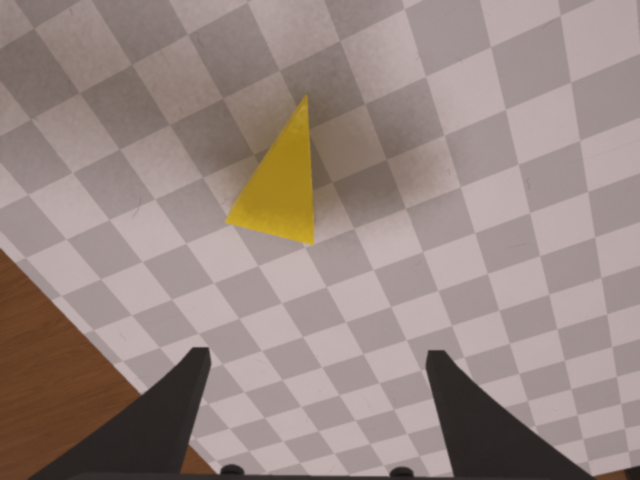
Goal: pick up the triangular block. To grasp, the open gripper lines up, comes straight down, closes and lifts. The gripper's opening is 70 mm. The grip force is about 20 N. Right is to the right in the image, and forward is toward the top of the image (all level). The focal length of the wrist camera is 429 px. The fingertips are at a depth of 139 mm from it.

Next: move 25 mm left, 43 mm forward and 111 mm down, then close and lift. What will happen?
It's held firmly, and lifts cleanly.

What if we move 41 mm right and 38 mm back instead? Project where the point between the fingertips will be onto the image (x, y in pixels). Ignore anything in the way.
[429, 431]

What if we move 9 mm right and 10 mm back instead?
[345, 378]

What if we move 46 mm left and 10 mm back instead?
[181, 376]

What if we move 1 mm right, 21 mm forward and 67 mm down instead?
[322, 207]

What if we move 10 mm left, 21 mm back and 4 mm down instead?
[289, 390]

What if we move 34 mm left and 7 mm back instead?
[216, 370]
